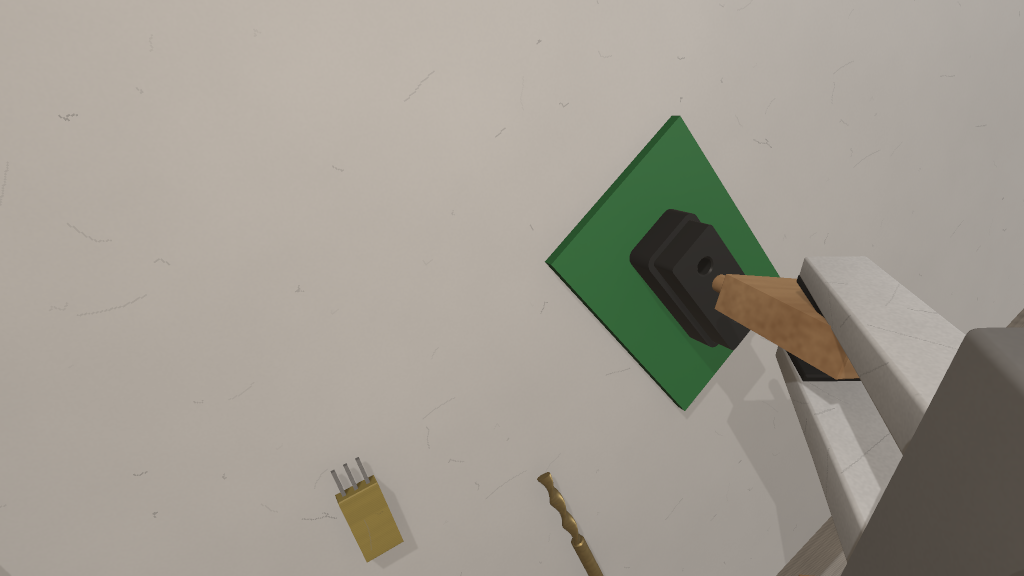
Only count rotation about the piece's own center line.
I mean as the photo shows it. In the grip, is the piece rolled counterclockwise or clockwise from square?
Clockwise

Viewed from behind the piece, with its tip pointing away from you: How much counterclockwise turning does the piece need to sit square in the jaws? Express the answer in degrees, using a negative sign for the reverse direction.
18
